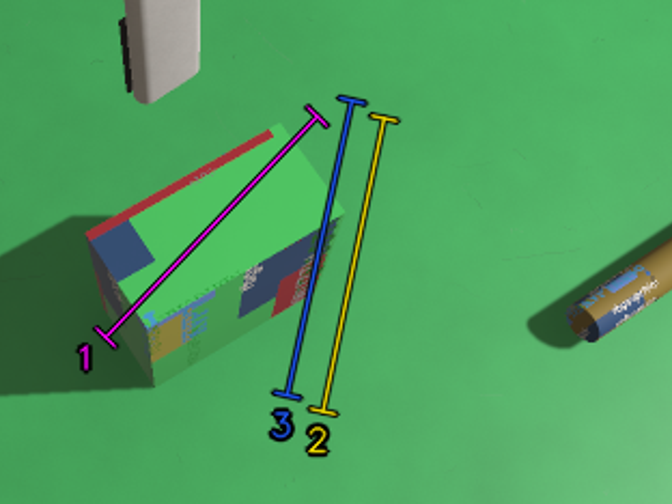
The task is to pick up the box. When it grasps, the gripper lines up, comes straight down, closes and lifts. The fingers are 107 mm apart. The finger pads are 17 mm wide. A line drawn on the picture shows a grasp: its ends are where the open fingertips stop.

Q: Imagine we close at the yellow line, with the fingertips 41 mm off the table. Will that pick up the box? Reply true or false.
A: false
